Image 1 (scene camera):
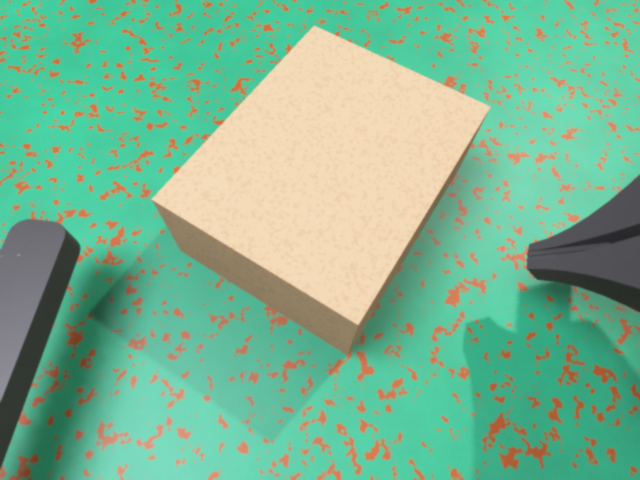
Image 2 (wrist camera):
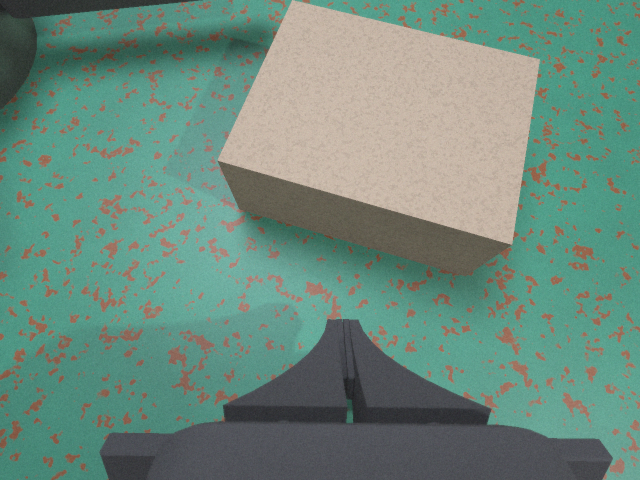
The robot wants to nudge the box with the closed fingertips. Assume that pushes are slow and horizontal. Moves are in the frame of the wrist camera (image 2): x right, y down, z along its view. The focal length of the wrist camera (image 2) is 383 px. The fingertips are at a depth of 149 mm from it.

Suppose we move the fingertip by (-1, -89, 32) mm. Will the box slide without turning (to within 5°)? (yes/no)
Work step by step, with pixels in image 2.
The push goes from (342, 328) to (336, 125).
In image 2, it goes mostly up.
The center of mass is at (379, 139). Projected to the push's height, it's at (381, 130).
The push's line passes left of the center of mass.
Pushing up, left of the center of mass, turns it clockwise.
Answer: no

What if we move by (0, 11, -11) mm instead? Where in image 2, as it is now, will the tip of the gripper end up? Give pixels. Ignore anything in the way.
(344, 367)

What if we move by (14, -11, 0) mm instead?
(377, 300)

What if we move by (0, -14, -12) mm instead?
(344, 298)
